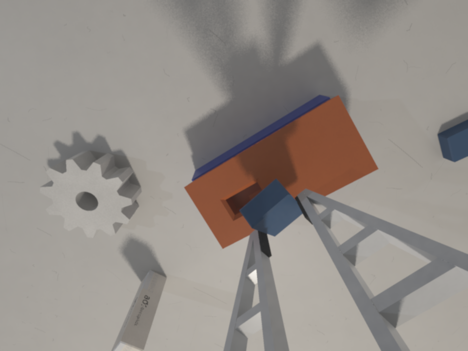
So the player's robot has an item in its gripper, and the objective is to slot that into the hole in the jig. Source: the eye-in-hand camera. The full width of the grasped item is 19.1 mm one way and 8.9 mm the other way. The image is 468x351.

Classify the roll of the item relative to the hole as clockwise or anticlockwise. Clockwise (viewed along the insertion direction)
anticlockwise
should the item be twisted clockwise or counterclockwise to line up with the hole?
clockwise
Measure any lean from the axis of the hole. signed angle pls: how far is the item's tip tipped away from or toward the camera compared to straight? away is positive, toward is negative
+29°
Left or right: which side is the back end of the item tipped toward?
Left
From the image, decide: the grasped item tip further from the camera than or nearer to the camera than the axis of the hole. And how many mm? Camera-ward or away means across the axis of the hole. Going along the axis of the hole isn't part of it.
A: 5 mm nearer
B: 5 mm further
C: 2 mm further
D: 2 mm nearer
B
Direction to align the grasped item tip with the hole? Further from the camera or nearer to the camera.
nearer
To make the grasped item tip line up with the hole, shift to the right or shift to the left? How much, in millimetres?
left, 20 mm
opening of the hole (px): (245, 199)
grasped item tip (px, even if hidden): (284, 217)
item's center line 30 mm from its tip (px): (266, 204)
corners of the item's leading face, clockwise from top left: (266, 222), (293, 200), (303, 211), (275, 234)
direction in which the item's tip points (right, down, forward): [0.42, 0.31, 0.85]
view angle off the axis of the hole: 17 deg
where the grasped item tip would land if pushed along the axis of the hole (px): (283, 210)
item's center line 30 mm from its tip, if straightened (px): (290, 245)
